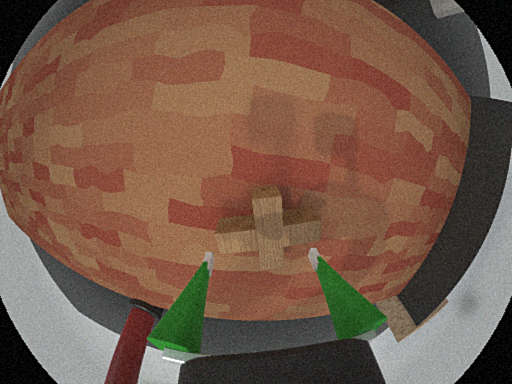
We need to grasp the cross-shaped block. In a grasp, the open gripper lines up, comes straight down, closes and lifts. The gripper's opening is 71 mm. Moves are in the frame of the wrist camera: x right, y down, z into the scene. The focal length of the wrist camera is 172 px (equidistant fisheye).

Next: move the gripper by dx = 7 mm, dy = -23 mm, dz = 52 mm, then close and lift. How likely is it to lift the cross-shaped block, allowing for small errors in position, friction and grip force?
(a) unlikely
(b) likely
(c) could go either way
c

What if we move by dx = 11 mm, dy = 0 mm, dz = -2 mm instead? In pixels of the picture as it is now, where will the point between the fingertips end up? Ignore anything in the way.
[277, 256]

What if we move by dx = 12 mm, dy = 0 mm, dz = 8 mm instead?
[277, 251]
